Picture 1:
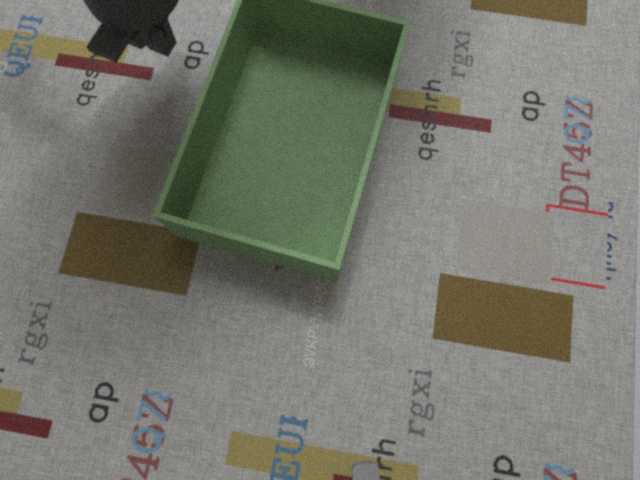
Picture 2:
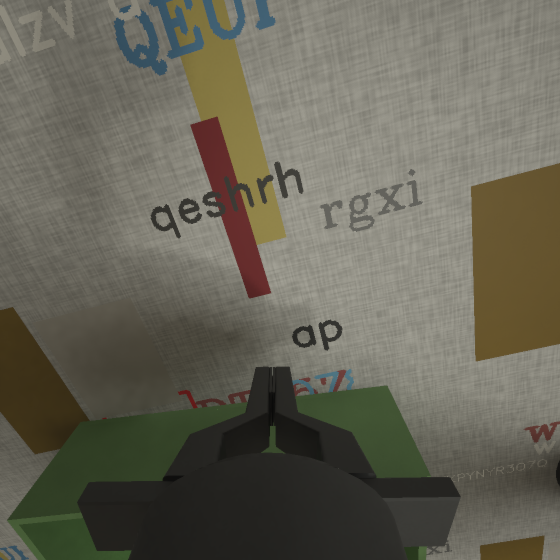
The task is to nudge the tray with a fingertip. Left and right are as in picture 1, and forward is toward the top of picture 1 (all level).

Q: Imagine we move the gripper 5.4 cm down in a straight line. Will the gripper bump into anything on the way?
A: Yes
